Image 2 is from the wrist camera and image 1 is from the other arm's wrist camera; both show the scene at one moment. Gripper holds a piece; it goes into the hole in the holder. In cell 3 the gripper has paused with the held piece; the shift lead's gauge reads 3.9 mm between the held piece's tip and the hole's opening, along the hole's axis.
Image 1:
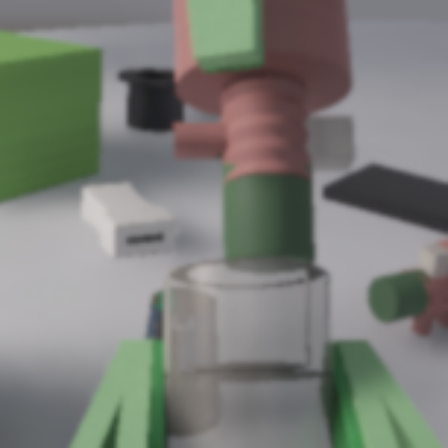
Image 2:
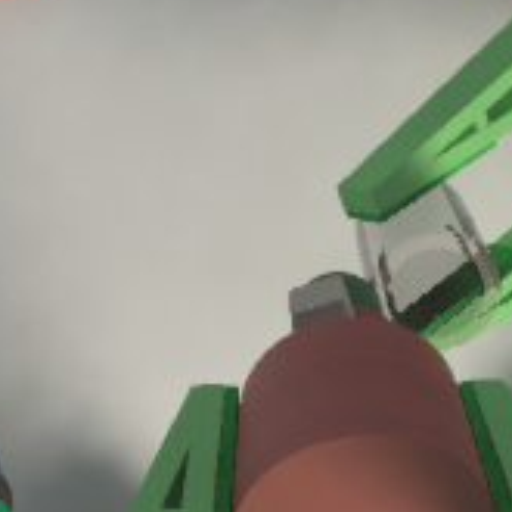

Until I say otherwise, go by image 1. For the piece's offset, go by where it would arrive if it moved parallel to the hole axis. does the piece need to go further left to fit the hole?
yes

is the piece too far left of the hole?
no

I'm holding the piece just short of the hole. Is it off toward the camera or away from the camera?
It's off away from the camera.

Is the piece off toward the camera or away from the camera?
away from the camera
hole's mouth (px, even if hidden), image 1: (247, 274)
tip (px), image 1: (269, 265)
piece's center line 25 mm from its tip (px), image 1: (264, 88)
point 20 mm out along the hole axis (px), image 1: (243, 111)
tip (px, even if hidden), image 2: (336, 311)
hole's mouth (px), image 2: (435, 294)
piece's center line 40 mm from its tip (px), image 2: (359, 501)
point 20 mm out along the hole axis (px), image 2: (460, 368)
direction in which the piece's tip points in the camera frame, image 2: [0.04, -0.47, 0.88]
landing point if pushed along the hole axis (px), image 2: (335, 298)
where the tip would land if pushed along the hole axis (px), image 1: (270, 294)
